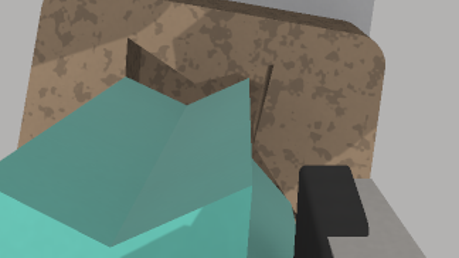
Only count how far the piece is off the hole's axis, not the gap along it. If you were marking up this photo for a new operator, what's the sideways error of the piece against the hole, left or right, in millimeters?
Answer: Right, 1.1 mm
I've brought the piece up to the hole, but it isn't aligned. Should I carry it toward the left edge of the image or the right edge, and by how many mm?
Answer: The left edge, 1.1 mm
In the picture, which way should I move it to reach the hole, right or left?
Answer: left
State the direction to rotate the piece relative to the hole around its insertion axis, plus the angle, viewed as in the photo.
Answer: clockwise, 10°
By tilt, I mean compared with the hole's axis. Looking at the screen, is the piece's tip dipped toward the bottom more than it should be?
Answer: Yes
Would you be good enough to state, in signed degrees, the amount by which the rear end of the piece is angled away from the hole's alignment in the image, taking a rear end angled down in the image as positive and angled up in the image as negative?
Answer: -3°
